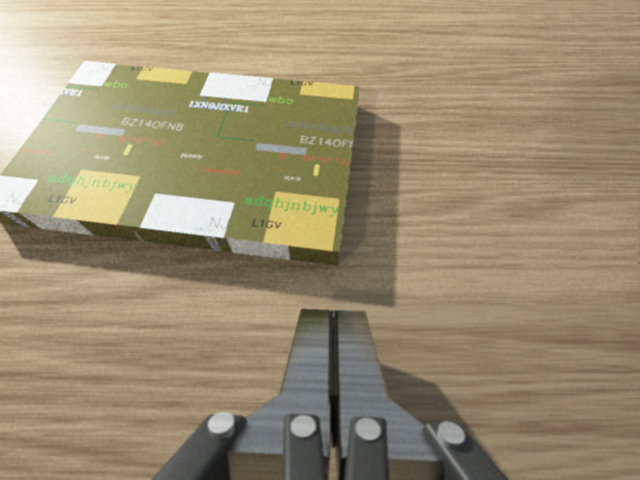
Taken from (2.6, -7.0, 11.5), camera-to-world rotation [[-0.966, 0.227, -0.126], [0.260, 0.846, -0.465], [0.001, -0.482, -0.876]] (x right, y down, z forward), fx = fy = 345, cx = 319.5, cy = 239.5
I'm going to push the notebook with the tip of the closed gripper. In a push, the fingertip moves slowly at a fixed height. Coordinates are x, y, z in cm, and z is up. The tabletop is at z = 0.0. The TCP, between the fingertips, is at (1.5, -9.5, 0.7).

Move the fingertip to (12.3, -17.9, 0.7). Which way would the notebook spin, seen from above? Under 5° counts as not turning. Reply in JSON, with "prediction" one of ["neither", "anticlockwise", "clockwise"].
{"prediction": "clockwise"}

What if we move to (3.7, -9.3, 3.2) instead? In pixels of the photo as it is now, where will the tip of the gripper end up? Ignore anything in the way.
(252, 337)

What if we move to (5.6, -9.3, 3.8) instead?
(159, 355)

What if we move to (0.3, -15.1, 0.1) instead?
(323, 194)

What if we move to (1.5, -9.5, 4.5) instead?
(337, 288)
